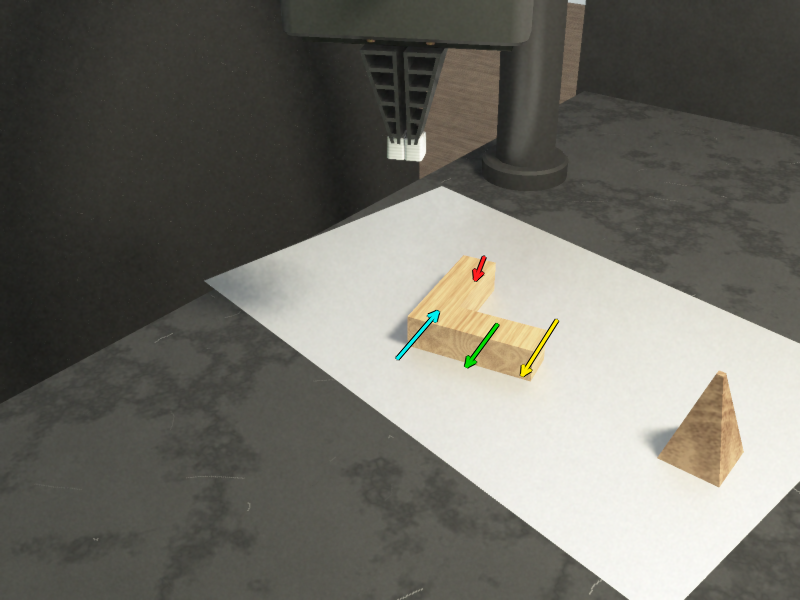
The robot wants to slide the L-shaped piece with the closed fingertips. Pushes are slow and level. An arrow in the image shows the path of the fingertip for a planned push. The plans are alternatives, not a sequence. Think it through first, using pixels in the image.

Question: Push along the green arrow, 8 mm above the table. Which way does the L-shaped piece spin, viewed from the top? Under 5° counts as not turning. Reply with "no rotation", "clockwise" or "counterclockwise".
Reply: Center of mass: [468, 318]
Path: [497, 324] to [466, 366]
Looking along the push, its line passes 19 mm left of the center of mass.
Pushing on the left turns it clockwise.
Answer: clockwise

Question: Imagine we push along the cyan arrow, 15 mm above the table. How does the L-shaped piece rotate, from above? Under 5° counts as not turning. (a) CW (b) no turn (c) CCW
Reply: Center of mass: [468, 318]
Path: [397, 358] to [437, 312]
Looking along the push, its line passes 23 mm left of the center of mass.
Pushing on the left turns it clockwise.
Answer: a
